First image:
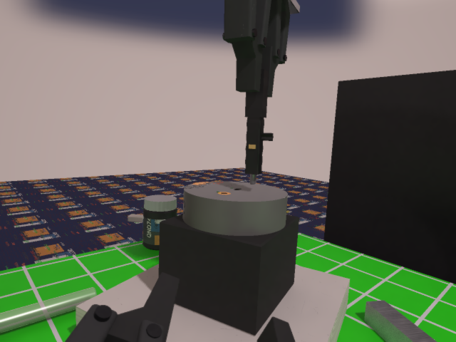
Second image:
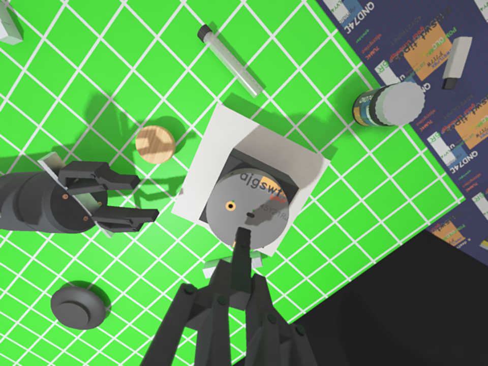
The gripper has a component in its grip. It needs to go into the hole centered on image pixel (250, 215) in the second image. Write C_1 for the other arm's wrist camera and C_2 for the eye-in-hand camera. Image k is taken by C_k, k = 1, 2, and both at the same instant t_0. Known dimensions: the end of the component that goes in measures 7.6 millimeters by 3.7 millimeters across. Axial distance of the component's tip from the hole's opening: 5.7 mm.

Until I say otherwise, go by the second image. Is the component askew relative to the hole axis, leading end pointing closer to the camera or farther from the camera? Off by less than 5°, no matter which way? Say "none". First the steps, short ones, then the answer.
Leading end at [243, 229]
50 mm back along its center line: [239, 265]
If it were straight, that would be at [242, 266]
The difference has a component of 1.2 px closer to the camera
At about 1.29 px/mm, that's 1.2 / 1.29 = 0.9 mm
Its rear end leans asin(0.9 / 50) = 1° that way, so its leading end points farther from the camera
Answer: none
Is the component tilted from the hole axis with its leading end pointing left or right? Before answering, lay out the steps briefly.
Leading end at [243, 229]
50 mm back along its center line: [239, 265]
If it were straight, that would be at [242, 266]
The difference has a component of 2.9 px left
At about 1.52 px/mm, that's 2.9 / 1.52 = 1.9 mm
Its rear end leans asin(1.9 / 50) = 2° that way, so its leading end points right
Answer: right
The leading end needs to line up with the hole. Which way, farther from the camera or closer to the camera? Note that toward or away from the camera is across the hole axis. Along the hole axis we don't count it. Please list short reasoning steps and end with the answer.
The second image: leading end at [243, 229], hole at [250, 215]
The first image: leading end at [252, 183], hole at [237, 189]
Let g be the gap along the axis, d the offset away from the second image's camera, and s the offset to the right in the second image
s ≈ -6.1 mm
In the second image it looks 11.9 mm out along the axis: 0.42 g + 0.91 d + 0.04 s = 11.9
In the first image it looks 4.5 mm out along the axis: 0.98 g + 0.18 s = 4.5
Solving: g = 5.7 mm, d = 10.7 mm
Answer: closer
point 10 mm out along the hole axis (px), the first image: [238, 175]
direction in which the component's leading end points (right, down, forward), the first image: [-0.03, 0.99, 0.16]
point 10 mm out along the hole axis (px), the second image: [250, 220]
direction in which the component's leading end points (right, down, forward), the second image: [0.05, -0.26, 0.96]
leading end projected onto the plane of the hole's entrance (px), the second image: [243, 225]
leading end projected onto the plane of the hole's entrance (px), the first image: [252, 191]
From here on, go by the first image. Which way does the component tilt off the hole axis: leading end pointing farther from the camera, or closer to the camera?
farther
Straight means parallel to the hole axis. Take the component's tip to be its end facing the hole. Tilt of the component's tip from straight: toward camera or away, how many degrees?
Away, 2°
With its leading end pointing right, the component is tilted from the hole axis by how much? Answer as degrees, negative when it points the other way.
+1
